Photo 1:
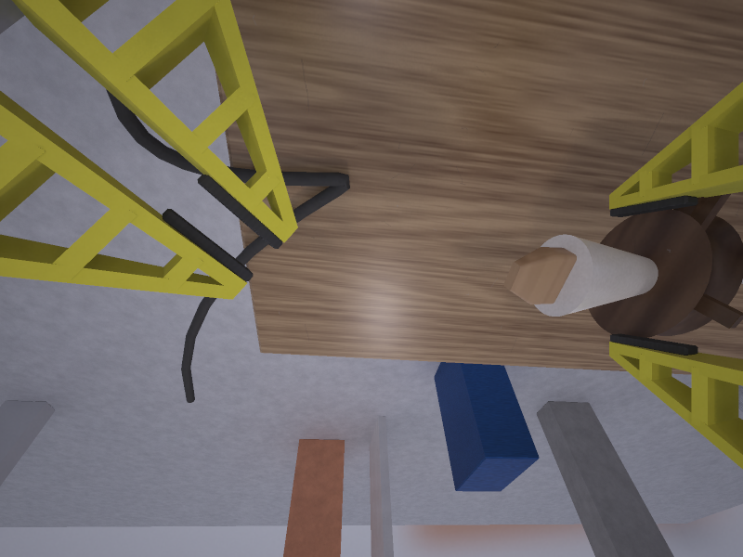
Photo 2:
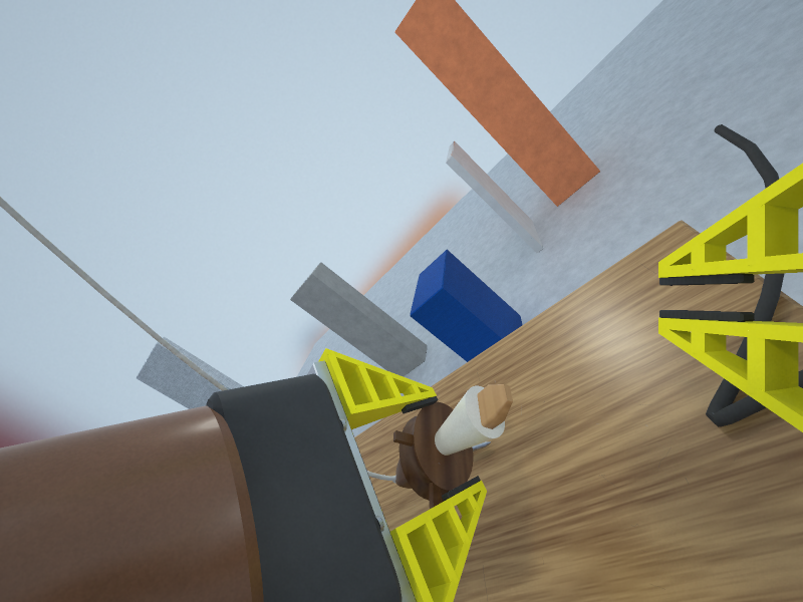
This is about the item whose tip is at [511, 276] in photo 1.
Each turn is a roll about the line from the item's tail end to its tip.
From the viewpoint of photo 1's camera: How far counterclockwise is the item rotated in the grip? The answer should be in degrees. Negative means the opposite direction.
-30.5
